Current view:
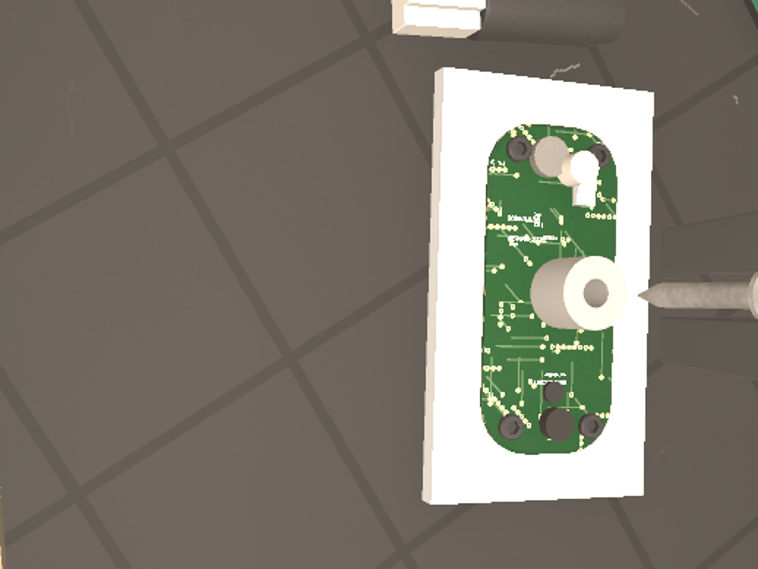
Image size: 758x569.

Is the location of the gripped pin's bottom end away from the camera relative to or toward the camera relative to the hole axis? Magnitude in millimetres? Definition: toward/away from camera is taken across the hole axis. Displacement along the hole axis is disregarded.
Away, 1.0 mm
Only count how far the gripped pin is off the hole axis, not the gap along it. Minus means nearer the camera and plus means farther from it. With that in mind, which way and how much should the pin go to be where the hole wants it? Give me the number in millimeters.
-1.0 mm
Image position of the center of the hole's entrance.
(596, 293)
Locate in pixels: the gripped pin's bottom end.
(639, 295)
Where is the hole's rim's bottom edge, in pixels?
(596, 307)
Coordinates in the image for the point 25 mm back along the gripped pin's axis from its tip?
(741, 295)
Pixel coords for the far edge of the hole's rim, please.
(608, 293)
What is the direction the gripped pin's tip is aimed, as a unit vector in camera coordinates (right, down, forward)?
[-0.34, 0.00, 0.94]
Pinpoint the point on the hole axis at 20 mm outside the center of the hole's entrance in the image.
(664, 292)
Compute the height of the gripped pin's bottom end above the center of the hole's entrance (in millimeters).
11.8 mm
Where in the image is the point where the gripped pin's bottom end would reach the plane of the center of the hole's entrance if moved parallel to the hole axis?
(600, 295)
